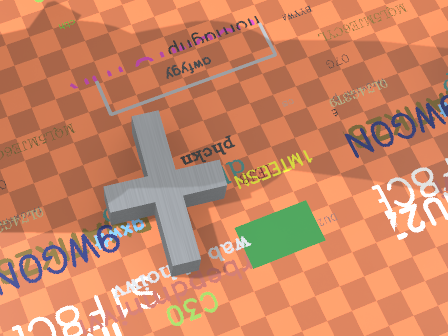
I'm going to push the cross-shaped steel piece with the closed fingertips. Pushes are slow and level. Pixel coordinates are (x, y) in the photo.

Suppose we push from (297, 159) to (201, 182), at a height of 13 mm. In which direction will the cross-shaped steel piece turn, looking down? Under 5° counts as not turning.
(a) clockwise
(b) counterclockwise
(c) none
c
